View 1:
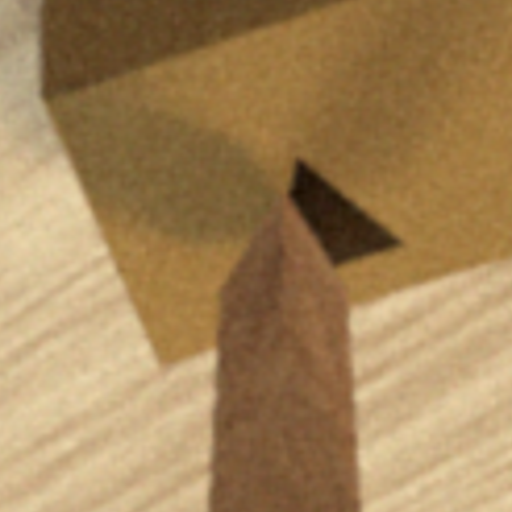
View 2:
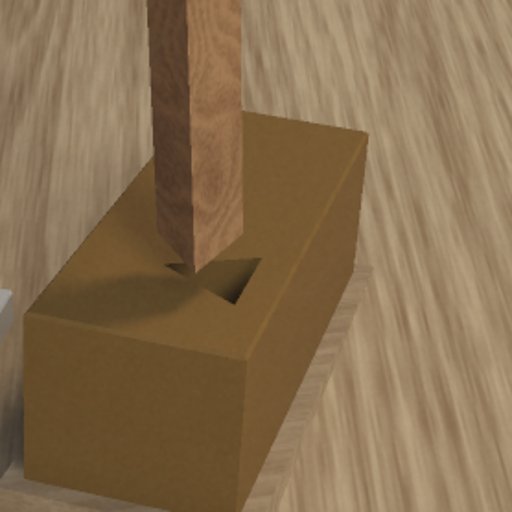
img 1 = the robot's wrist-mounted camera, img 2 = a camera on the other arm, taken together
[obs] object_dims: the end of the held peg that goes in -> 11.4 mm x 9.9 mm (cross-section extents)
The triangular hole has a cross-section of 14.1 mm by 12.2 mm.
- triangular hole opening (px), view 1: (322, 231)
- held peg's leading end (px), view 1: (283, 255)
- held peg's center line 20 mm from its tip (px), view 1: (284, 383)
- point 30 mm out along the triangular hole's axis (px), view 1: (370, 428)
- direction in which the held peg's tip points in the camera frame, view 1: [-0.01, -0.65, 0.76]
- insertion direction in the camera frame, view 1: [-0.11, -0.66, 0.75]
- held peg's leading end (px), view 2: (198, 248)
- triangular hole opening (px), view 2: (220, 275)
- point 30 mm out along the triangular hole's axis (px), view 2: (233, 66)
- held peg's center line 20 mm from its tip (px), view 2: (194, 111)
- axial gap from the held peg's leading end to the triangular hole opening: 5.5 mm
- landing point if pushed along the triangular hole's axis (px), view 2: (196, 284)
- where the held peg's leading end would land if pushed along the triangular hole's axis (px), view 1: (277, 224)
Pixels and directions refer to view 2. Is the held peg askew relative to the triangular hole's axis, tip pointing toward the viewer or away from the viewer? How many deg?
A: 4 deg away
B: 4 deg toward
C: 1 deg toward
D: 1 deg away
A
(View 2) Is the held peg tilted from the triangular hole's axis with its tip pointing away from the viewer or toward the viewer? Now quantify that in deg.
away, 4 deg
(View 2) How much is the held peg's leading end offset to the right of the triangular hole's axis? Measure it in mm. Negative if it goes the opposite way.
-3.1
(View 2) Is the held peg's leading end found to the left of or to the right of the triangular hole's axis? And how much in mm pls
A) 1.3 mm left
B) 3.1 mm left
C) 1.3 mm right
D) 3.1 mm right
B
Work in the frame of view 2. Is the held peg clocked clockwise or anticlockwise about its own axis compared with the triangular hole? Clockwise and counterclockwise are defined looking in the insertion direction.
clockwise
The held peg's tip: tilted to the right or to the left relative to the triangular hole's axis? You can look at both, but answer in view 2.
right
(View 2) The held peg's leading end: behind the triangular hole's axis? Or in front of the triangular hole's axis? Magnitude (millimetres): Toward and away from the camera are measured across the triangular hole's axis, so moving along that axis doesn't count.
in front, 3.0 mm
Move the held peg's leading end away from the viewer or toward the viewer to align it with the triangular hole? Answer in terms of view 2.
away
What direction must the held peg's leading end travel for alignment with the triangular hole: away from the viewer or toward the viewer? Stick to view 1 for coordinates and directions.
away
